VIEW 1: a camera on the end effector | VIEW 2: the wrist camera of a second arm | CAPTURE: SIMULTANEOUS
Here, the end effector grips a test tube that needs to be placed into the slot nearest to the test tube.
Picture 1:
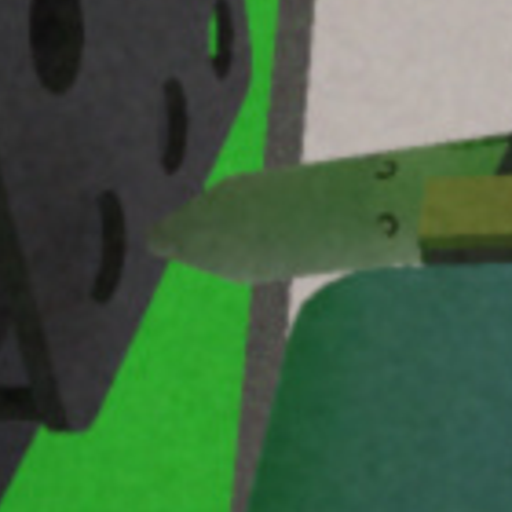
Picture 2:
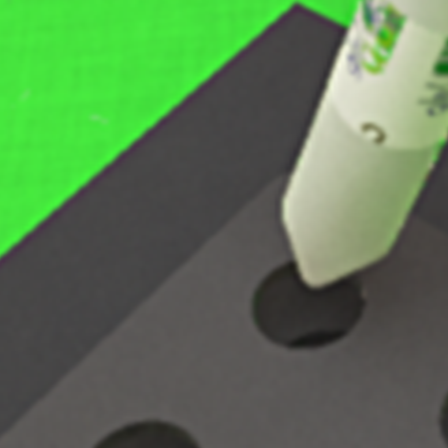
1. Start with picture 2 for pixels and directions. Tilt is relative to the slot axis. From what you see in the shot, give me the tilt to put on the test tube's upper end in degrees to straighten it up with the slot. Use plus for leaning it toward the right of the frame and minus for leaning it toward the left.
-20°
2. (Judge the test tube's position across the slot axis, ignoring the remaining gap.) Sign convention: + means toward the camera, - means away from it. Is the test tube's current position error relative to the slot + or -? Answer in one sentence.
The error is +.
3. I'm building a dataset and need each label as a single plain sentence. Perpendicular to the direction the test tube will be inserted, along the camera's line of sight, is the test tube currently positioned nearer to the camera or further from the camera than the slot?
It is positioned nearer to the camera.
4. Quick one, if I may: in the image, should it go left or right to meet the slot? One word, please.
left
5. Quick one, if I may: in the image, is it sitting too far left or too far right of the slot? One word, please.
right
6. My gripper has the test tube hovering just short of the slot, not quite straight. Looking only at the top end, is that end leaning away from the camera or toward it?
Toward the camera.
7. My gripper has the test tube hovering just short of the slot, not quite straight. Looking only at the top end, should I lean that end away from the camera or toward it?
Away from the camera.
